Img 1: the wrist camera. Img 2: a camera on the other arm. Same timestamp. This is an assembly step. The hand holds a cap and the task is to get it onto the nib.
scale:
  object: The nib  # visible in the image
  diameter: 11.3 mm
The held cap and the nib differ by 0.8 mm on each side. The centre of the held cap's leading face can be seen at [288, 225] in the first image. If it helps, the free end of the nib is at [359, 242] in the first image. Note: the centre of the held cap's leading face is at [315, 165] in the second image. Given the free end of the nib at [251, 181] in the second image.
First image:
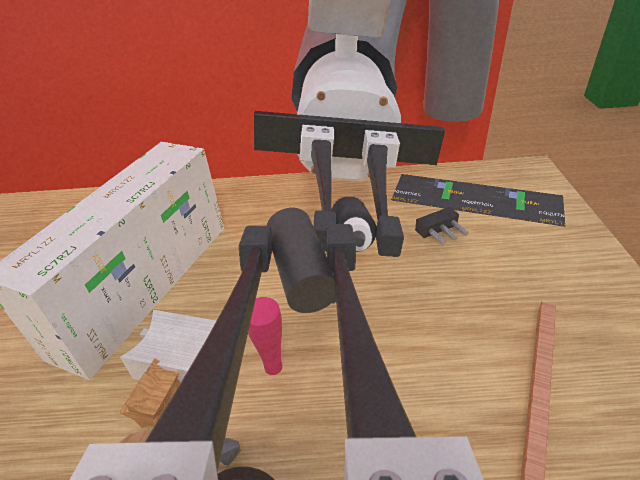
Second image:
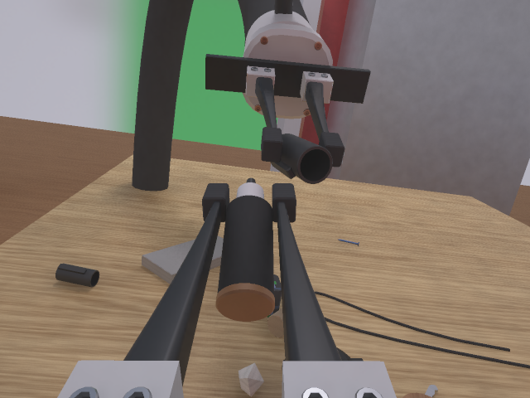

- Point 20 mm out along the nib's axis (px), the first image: [365, 258]
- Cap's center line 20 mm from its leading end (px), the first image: [302, 264]
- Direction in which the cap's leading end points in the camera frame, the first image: [-0.27, -0.62, 0.74]
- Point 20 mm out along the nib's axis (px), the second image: [252, 151]
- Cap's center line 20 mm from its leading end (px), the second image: [296, 155]
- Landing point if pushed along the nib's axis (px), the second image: [316, 171]
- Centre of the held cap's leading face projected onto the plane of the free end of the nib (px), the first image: [289, 223]
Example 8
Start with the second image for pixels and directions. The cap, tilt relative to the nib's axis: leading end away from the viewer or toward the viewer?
Toward
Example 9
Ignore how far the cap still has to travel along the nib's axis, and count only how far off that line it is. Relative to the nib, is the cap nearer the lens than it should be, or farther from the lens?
Nearer
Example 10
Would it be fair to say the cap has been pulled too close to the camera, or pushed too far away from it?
pulled
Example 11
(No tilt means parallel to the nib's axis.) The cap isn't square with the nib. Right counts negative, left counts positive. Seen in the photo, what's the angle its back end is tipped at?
19°
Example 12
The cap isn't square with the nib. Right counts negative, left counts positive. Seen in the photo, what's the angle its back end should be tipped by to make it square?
-19°
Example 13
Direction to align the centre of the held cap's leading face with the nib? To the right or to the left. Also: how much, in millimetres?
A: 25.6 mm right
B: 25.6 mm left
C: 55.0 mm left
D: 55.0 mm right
B
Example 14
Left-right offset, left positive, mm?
-25.6 mm
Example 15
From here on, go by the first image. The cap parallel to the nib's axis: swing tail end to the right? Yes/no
No
